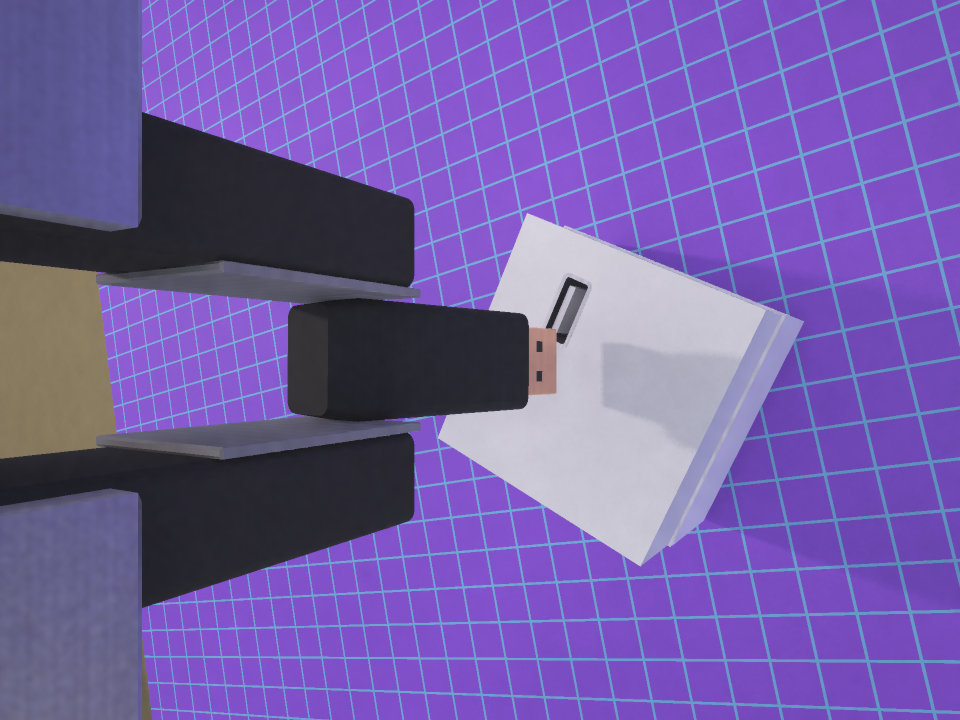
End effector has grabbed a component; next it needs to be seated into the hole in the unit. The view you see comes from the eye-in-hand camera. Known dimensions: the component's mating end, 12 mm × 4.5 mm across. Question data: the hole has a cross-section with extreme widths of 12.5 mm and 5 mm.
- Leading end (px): (547, 361)
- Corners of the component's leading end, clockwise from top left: (537, 329), (557, 329), (557, 394), (537, 393)

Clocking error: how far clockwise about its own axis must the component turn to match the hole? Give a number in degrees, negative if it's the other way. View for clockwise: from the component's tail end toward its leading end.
25

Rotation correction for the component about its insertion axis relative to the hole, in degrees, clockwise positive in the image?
+25

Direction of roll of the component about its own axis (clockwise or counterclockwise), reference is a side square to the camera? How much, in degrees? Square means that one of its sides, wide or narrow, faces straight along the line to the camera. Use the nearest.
0°
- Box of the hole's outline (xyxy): [542, 276, 588, 345]
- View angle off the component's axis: 35°
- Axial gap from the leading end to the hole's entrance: 7.3 mm
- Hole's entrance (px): (565, 310)

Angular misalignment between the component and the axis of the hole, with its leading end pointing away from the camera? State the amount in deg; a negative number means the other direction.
-9

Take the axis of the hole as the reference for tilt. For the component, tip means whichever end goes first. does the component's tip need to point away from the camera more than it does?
yes
